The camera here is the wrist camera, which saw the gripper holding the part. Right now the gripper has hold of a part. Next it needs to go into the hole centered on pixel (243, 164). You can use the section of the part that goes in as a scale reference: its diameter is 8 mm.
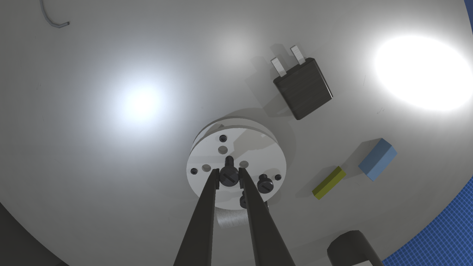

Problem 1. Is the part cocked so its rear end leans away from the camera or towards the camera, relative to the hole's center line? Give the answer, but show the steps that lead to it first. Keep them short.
Tip at (229, 159)
30 mm back along its center line: (229, 172)
If it were straight, that would be at (230, 179)
The difference has a component of 6.5 px towards the camera
At about 1.01 px/mm, that's 6.5 / 1.01 = 6.4 mm
Its rear end leans asin(6.4 / 30) = 12° that way, so its tip points away from the camera
Final answer: towards
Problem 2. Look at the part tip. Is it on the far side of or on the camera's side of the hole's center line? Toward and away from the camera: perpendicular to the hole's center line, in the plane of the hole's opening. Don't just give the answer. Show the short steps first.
Tip at (229, 159), hole at (243, 164)
Gap along the axis ≈ 0.9 mm
Pushed straight in, it lands at (229, 159)
Its miss has a component of 7.0 px towards the camera
Scale that way ≈ 0.9 px/mm
Offset = 7.0 / 0.9 = 7.8 mm
Final answer: camera's side
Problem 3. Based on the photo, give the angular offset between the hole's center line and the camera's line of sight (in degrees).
34
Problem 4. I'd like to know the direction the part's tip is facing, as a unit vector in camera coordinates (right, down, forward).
[-0.02, -0.19, 0.98]
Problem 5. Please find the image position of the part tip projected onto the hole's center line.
(244, 165)
